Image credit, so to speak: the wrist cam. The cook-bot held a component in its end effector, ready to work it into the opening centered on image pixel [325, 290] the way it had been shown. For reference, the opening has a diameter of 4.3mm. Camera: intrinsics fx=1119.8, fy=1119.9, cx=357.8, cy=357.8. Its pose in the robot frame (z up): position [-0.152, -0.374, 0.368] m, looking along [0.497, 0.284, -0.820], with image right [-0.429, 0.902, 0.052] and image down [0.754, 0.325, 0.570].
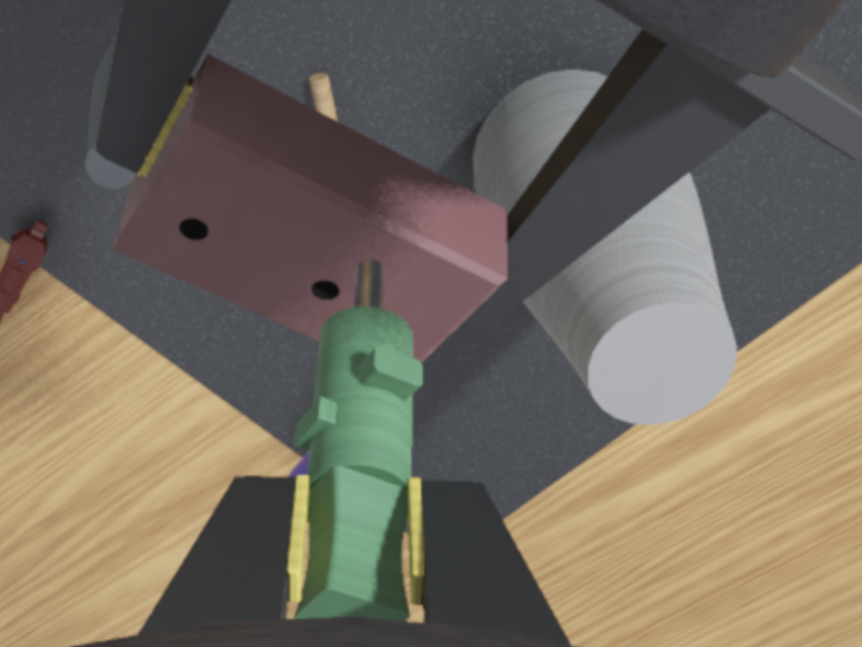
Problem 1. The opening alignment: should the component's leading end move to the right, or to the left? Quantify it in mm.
Left, 5.9 mm
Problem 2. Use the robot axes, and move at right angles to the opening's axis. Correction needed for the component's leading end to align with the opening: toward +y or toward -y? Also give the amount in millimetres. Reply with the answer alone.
-y, 0.3 mm
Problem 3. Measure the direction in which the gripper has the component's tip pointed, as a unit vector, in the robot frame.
[-0.27, -0.02, -0.96]
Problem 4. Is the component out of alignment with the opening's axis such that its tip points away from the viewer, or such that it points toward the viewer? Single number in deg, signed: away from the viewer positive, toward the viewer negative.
0
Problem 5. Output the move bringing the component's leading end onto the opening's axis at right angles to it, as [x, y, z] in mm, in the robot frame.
[15.3, -0.3, -4.4]
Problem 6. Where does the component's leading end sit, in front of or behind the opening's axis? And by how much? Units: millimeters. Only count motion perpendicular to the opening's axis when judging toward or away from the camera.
In front, 14.7 mm
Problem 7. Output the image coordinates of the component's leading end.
(370, 269)
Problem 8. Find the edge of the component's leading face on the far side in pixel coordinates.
(369, 279)
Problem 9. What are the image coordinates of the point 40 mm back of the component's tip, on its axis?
(356, 527)
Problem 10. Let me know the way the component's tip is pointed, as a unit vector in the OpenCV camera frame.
[0.04, -0.76, 0.65]
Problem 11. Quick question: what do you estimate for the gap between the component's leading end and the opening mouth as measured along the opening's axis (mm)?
9.5 mm
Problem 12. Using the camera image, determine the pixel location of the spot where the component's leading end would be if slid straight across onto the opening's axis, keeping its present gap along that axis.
(319, 338)
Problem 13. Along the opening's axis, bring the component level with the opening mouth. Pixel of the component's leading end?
(374, 220)
